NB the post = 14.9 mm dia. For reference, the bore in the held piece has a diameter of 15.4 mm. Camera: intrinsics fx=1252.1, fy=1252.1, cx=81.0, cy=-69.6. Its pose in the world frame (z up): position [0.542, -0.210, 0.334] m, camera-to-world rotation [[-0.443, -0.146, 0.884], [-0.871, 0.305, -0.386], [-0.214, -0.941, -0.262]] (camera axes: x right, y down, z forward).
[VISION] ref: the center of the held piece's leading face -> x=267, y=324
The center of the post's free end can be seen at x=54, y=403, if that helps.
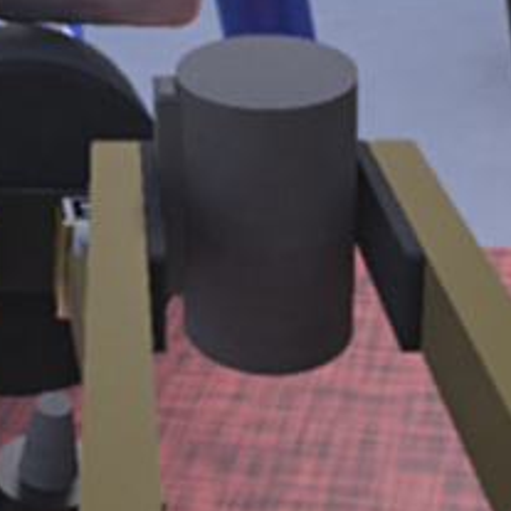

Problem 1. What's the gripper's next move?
Swing the held piece's back end 7° right and 3° away from the camera, pivoting on its leading end. Shift the held piece 23.4 mm left. Then slide it straight on.
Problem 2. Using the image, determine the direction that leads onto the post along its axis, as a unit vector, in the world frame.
[0.12, 0.26, -0.96]
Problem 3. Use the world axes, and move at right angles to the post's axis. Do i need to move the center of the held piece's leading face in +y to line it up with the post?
Yes
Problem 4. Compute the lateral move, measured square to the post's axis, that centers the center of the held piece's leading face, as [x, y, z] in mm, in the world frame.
[12.9, 18.4, 6.7]
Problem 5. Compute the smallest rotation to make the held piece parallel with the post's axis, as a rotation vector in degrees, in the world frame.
[8, -1, 1]
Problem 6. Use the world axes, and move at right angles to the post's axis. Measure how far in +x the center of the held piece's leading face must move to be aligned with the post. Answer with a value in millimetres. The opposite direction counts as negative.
+12.9
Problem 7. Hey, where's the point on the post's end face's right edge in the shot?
x=72, y=406
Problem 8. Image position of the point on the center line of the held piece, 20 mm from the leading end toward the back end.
x=266, y=165
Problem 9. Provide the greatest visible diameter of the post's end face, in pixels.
38
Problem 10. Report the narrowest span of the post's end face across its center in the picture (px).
23
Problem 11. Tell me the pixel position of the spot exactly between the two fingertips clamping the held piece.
x=251, y=179
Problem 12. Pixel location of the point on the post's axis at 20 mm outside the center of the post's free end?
x=67, y=252
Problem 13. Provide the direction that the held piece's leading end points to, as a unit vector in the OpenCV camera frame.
[0.05, 0.95, 0.30]
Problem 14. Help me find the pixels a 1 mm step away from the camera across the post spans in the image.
5.3
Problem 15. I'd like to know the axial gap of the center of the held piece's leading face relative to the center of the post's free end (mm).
14.5
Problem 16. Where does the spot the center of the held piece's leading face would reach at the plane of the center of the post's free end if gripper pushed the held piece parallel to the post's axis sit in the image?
x=252, y=434
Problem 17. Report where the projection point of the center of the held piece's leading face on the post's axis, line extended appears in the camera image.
x=63, y=294
